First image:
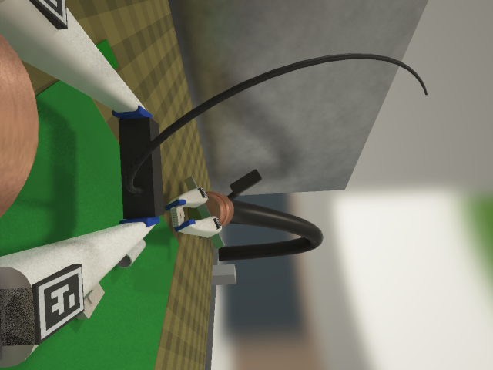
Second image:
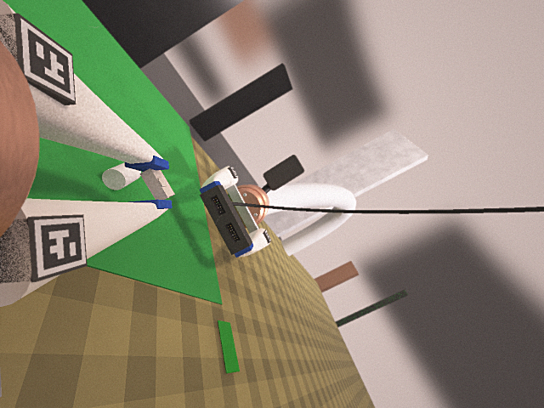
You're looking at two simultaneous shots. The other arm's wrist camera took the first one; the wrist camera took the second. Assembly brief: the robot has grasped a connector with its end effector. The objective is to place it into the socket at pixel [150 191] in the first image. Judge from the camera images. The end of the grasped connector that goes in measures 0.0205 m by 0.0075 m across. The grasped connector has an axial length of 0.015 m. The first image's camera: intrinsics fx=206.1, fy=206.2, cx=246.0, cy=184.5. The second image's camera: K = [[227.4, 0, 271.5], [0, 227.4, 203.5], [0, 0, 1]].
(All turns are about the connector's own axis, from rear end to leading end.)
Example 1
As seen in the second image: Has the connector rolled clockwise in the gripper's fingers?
no
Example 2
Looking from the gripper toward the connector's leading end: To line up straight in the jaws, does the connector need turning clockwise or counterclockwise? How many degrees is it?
23° clockwise
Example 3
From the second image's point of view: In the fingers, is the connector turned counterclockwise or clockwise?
counterclockwise
